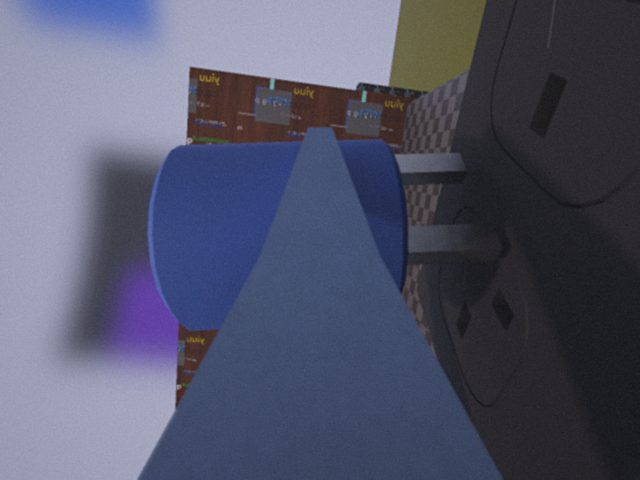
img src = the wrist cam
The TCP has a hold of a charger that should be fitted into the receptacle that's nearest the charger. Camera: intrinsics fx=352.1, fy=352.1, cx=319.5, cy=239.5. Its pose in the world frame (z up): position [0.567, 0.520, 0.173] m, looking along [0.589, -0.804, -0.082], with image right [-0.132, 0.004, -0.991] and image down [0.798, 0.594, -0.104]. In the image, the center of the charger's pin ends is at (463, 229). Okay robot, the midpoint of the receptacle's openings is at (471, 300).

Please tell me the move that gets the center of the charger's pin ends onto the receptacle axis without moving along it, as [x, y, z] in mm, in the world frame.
[14.2, 9.5, -1.9]
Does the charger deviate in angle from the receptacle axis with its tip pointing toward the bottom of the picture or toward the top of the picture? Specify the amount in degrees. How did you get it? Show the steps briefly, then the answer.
Tip at (463, 229)
50 mm back along its center line: (253, 237)
If it were straight, that would be at (254, 229)
The difference has a component of 8.5 px toward the bottom of the picture
At about 4.2 px/mm, that's 8.5 / 4.2 = 2.0 mm
Its back end leans asin(2.0 / 50) = 2° that way, so its tip points toward the top of the picture
So: 2° up
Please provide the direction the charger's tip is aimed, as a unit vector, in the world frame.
[-0.14, -0.04, -0.99]
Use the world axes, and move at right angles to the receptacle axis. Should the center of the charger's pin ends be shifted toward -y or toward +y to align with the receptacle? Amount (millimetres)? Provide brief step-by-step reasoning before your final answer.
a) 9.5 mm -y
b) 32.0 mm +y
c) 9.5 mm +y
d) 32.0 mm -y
Move toward the bottom of the picture ≈ 17.1 mm, along [0.75, 0.65, -0.10]
Move away from the viewer ≈ 2.1 mm, along [0.64, -0.76, -0.09]
y: 17.1 × 0.65 + 2.1 × -0.76 = 9.5 mm
So: c
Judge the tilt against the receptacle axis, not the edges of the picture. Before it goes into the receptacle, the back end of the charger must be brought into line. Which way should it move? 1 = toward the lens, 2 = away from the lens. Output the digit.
2
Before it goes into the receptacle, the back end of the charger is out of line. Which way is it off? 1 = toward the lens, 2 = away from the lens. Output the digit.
1
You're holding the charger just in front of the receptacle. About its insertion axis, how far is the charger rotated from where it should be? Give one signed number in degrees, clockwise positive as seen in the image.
+14°
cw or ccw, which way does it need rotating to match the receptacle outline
ccw
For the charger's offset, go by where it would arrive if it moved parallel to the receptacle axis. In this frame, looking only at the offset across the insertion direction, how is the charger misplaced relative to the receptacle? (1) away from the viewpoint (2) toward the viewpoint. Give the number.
2
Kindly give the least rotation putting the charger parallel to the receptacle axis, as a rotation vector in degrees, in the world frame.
[3, -1, 0]
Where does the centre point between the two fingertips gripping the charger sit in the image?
(319, 221)
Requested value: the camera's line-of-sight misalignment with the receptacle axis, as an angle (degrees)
67
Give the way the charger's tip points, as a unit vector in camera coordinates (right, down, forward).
[1.00, -0.04, 0.03]
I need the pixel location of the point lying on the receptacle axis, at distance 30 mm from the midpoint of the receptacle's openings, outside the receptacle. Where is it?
(347, 300)
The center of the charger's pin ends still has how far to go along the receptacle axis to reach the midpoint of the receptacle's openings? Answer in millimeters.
2.2 mm
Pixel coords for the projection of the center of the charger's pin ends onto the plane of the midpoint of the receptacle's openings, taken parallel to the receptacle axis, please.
(472, 229)
